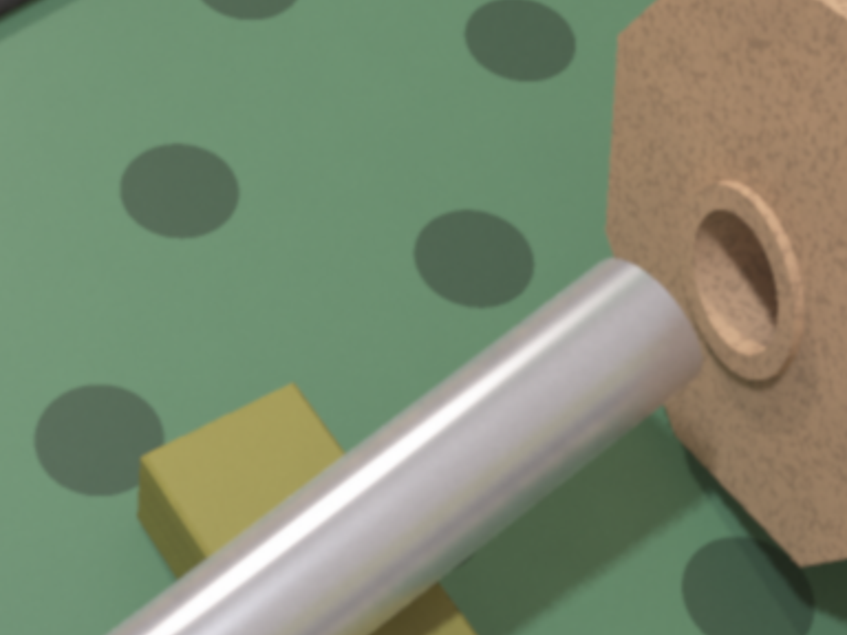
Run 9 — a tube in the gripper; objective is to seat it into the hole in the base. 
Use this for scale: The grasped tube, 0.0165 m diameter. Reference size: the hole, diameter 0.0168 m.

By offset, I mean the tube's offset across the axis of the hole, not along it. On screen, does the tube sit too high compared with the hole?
No
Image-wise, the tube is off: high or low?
Low
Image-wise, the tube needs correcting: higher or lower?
Higher
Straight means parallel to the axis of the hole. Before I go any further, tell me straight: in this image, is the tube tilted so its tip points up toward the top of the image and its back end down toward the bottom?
Yes
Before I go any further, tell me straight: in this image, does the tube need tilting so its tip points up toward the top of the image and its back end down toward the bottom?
No
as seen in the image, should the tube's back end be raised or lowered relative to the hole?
it should be raised.
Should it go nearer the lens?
No
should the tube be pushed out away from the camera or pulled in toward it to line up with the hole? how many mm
pushed out away from the camera, 0.9 mm
